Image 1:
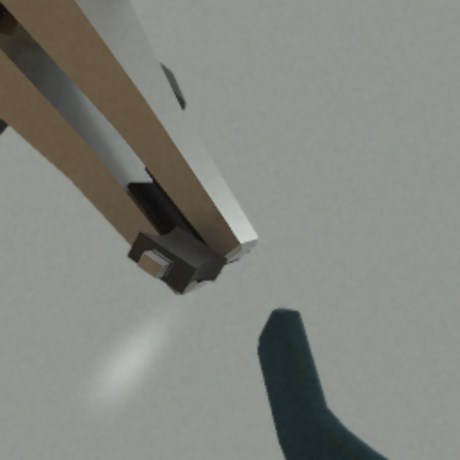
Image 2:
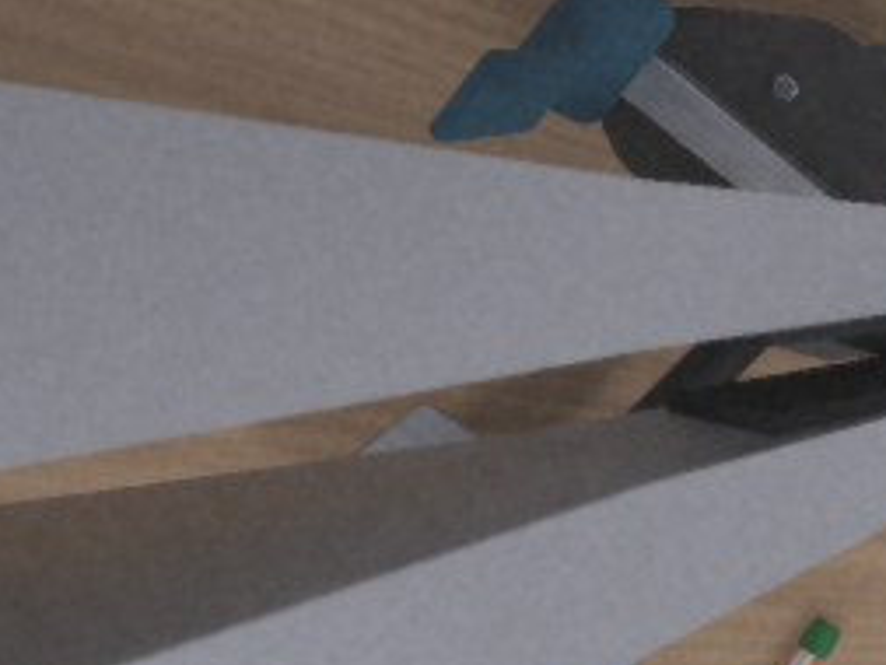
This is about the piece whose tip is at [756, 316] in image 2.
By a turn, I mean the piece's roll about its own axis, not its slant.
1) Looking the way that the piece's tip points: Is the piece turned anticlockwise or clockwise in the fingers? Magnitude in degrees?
21° clockwise
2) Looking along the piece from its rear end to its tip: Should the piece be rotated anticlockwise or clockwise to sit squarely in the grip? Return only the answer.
anticlockwise
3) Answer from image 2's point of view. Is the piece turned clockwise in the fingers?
yes
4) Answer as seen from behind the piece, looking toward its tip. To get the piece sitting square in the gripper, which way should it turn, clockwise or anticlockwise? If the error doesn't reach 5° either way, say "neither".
anticlockwise
